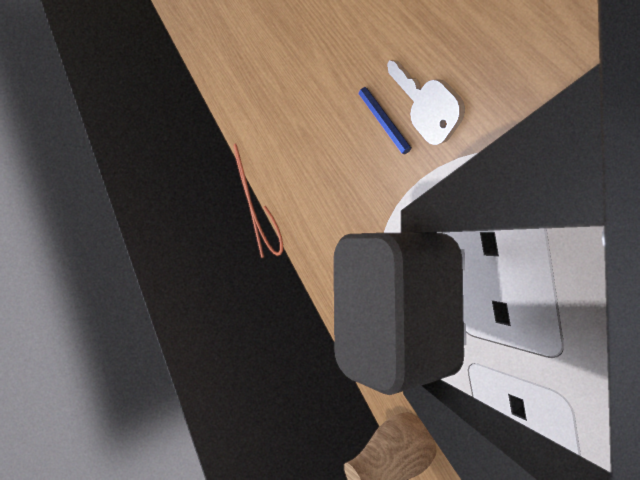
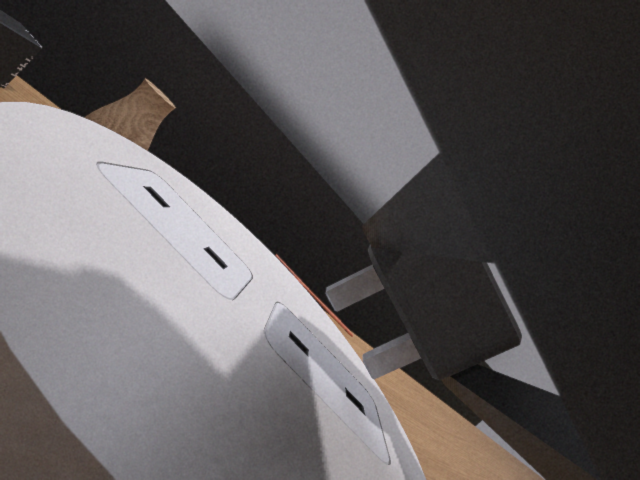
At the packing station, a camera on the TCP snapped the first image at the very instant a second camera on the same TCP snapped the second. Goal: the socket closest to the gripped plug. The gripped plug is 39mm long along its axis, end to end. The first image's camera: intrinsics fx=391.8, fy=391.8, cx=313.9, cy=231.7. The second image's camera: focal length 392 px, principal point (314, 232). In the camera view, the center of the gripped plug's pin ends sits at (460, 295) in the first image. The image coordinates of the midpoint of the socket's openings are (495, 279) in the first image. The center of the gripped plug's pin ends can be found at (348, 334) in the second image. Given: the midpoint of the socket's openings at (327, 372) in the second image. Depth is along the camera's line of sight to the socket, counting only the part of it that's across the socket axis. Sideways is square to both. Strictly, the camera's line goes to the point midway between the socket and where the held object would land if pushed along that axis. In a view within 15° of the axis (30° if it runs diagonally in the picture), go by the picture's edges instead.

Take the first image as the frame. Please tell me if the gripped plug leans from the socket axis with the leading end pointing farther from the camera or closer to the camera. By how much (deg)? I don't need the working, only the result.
12 degrees farther
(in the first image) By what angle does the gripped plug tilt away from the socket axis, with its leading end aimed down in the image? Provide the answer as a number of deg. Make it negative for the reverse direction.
11
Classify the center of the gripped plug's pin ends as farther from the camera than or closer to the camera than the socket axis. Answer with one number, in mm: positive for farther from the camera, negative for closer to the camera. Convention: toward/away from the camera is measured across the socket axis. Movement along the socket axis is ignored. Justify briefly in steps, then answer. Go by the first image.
The first image: leading end at (460, 295), socket at (495, 279)
The second image: leading end at (348, 334), socket at (327, 372)
Let g be the gap along the axis, d the offset away from the first image's camera, and s the offset downward in the first image
s ≈ -0.2 mm
In the first image it looks 10.9 mm out along the axis: 0.66 g + 0.75 d = 10.9
In the second image it looks 11.2 mm out along the axis: 0.96 g + 0.18 d - 0.2 s = 11.2
Solving: g = 10.7 mm, d = 5.2 mm
Answer: 5.2
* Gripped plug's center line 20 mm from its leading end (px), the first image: (415, 302)
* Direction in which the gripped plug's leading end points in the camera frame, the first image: [0.83, 0.00, 0.56]
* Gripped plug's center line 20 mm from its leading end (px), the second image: (414, 302)
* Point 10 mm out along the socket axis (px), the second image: (354, 347)
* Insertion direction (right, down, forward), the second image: [-0.73, 0.68, 0.07]
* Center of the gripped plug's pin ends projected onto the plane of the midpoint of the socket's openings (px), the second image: (321, 359)
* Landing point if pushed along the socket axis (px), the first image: (483, 284)
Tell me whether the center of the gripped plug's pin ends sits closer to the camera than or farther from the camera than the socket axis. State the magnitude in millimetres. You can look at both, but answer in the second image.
3.7 mm farther
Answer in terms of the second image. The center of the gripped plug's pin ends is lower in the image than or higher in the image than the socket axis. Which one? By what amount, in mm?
3.7 mm higher
